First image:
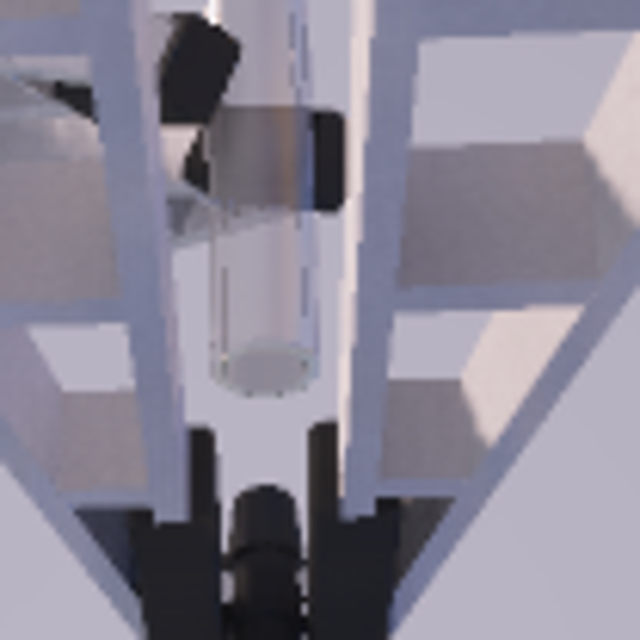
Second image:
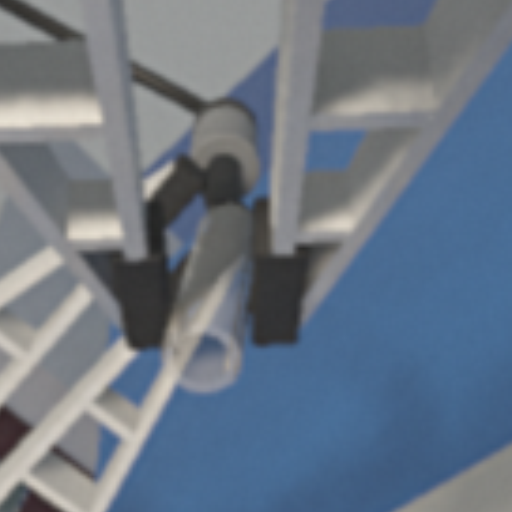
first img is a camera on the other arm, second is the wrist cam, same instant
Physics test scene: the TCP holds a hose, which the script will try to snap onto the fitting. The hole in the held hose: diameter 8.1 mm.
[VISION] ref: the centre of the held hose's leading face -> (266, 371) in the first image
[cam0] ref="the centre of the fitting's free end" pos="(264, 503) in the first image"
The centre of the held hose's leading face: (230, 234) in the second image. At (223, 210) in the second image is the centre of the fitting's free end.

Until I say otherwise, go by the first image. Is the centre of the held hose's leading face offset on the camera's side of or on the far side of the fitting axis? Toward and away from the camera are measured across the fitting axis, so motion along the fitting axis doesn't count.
far side
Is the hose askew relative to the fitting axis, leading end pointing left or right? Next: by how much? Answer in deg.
0°
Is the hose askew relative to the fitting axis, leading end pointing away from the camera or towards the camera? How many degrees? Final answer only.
8° away
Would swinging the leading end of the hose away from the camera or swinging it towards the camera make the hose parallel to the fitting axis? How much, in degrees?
8° towards
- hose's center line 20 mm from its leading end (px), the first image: (261, 199)
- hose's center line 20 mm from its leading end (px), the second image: (218, 285)
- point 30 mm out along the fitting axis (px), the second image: (221, 265)
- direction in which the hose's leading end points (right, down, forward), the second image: [0.14, -0.55, 0.82]
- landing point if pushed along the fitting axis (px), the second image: (230, 205)
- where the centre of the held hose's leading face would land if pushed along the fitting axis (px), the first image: (268, 512)
